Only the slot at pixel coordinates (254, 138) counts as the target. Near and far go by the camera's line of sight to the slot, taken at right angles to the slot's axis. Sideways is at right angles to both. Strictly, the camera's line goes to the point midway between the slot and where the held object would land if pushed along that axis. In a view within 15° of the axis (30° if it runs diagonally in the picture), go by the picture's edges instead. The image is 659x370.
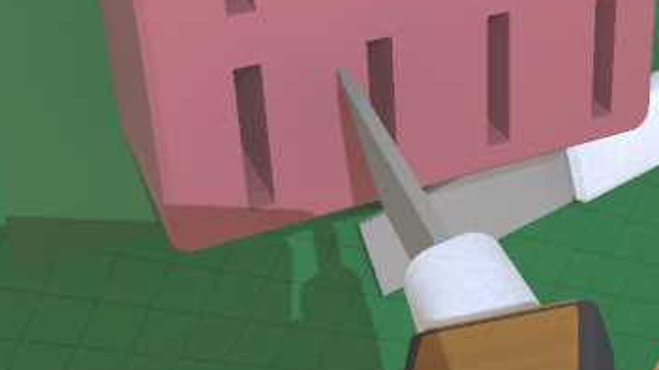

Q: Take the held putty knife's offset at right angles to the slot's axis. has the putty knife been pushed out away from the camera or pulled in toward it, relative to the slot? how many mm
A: pushed out away from the camera, 7.9 mm
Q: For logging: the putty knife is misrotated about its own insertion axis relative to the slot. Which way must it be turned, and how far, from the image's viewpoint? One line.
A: clockwise 11 degrees
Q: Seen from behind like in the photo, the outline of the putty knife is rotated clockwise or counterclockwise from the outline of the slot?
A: counterclockwise
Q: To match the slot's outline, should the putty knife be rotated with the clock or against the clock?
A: with
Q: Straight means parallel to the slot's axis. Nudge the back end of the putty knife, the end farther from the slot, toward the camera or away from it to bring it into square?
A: Away from it
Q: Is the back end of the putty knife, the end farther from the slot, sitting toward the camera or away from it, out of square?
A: Toward the camera
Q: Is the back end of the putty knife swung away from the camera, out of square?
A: No
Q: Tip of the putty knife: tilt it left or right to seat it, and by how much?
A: Left by 4°
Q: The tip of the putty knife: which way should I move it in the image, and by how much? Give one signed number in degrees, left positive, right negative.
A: 4°
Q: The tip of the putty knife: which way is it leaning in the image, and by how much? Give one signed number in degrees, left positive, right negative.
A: -4°
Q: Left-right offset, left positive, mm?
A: -14.1 mm
